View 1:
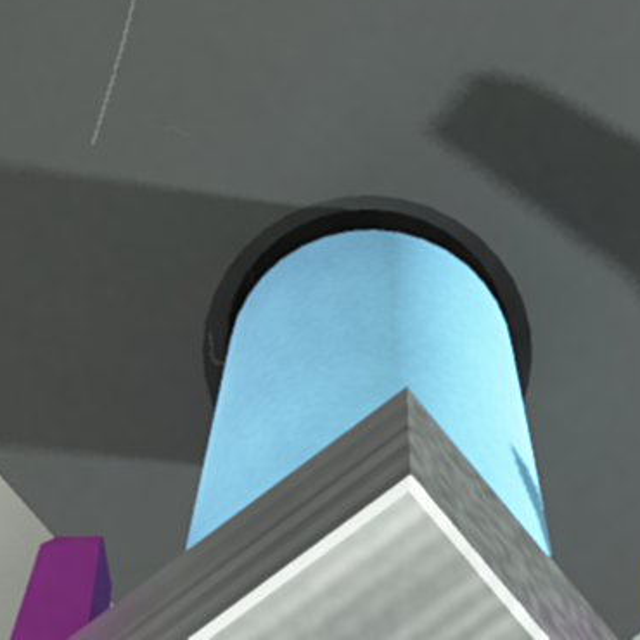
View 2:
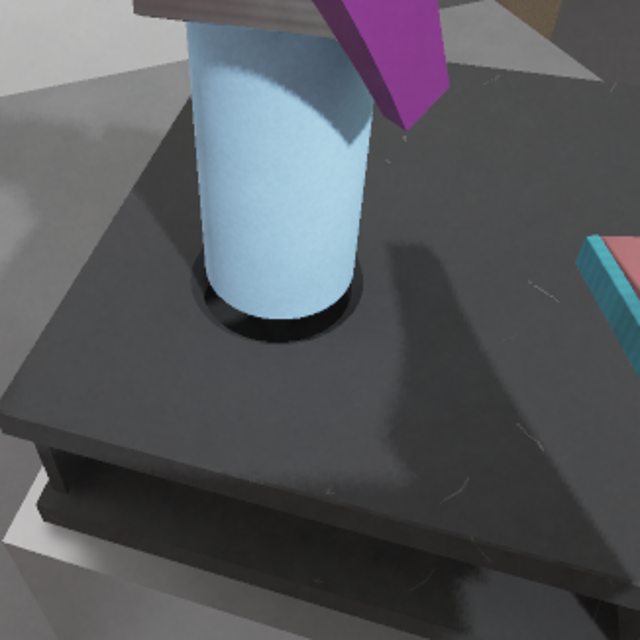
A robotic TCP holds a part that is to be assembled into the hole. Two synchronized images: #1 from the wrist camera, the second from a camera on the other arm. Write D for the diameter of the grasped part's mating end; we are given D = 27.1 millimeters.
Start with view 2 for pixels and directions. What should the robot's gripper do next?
It's lined up and straight, so guide it straight in.
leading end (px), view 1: (370,366)
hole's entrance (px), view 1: (367,354)
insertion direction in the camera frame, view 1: [0.00, -0.17, 0.99]
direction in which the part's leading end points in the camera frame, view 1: [0.00, -0.17, 0.99]
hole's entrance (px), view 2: (276,275)
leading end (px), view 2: (279,261)
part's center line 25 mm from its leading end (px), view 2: (281,152)
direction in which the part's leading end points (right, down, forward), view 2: [0.03, 0.73, 0.69]
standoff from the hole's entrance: 3.8 mm
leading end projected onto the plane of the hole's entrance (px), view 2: (279,276)
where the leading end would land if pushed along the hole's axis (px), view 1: (370,350)
